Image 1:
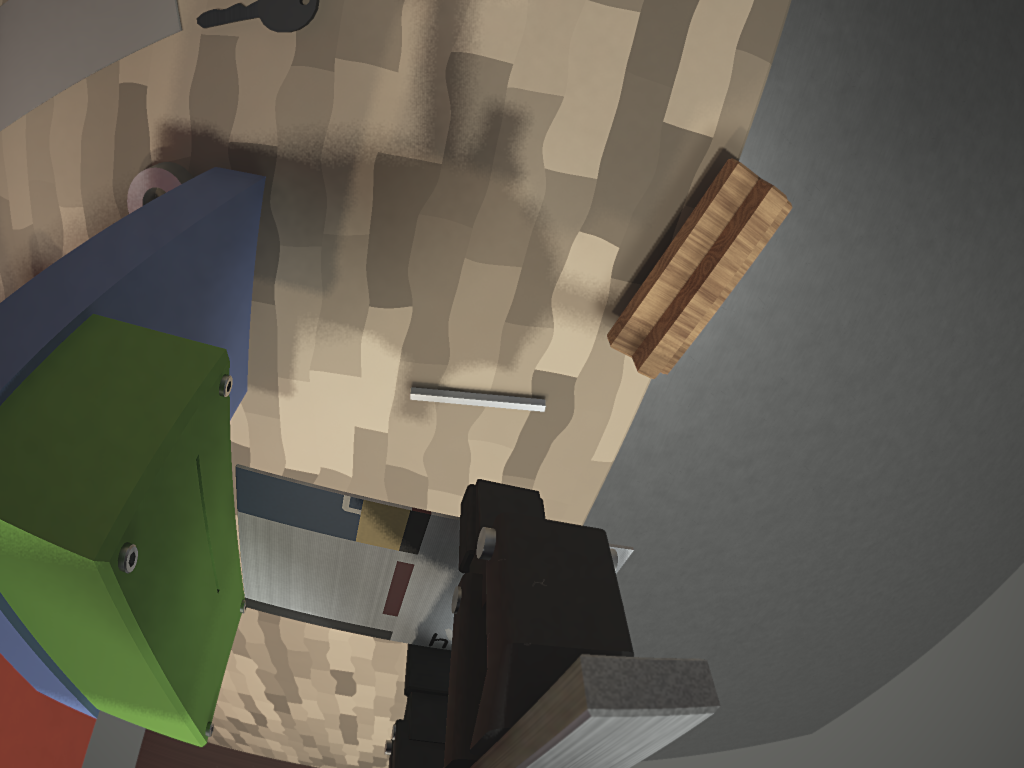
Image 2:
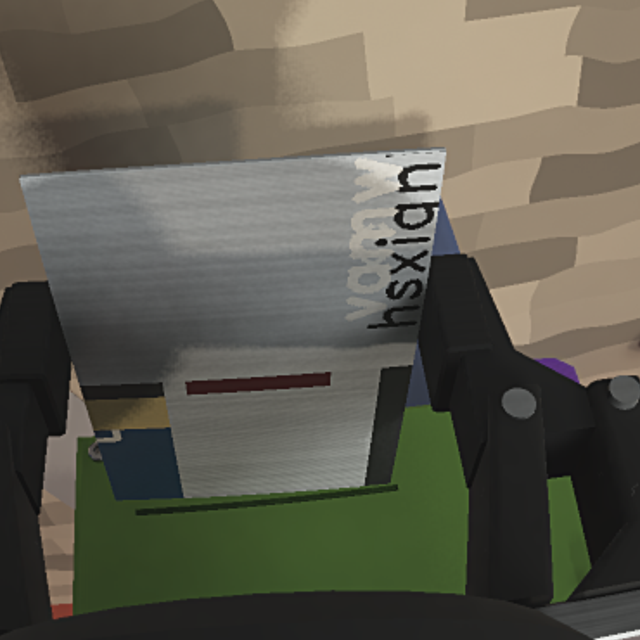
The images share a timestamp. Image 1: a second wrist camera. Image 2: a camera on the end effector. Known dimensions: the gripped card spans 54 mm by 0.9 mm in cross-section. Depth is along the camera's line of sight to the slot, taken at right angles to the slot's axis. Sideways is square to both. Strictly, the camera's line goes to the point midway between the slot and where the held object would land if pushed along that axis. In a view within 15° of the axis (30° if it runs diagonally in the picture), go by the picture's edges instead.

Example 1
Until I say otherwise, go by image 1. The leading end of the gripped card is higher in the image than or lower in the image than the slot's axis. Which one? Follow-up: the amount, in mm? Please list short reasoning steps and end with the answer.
Tip at (240, 547), slot at (208, 535)
Gap along the axis ≈ 9.5 mm
Pushed straight in, it lands at (203, 536)
Its miss has a component of 2.3 px toward the bottom of the picture
Scale that way ≈ 4.12 px/mm
Offset = 2.3 / 4.12 = 0.6 mm
=> lower, 0.6 mm
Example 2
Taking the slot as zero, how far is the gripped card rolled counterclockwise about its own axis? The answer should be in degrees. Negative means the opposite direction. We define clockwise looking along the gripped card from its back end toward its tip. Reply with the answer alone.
-2
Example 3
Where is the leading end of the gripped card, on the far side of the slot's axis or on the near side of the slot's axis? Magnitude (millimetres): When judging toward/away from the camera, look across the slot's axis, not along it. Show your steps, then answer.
Image 1: tip at (240, 547), slot at (208, 535)
Image 2: tip at (253, 492), slot at (267, 502)
Let g be the gap along the axis, d the offset away from image 1's camera, and s the offset downward in image 1
s ≈ 0.6 mm
In image 1 it looks 8.1 mm out along the axis: 0.96 g + 0.28 d = 8.1
In image 2 it looks -2.8 mm across the axis (right is positive): 0.8 d + 0.6 s = -2.8
Solving: g = 9.6 mm, d = -3.9 mm
=> near side, 3.9 mm
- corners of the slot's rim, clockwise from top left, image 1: (199, 456), (219, 588), (217, 592), (196, 461)
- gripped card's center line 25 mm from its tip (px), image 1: (342, 573)
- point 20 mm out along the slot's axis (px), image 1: (284, 556)
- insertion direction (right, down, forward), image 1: [-0.95, -0.24, -0.22]
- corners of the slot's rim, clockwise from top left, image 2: (139, 509), (393, 484), (394, 490), (139, 515)
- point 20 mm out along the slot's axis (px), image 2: (265, 454)
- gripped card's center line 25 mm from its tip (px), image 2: (249, 426)
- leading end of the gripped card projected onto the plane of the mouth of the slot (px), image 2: (254, 514)
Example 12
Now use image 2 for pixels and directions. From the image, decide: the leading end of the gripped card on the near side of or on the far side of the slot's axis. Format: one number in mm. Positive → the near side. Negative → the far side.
2.7
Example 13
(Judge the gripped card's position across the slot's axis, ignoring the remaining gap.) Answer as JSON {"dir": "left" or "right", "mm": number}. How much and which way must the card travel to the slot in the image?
{"dir": "right", "mm": 2.8}
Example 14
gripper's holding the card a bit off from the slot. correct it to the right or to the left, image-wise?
to the right
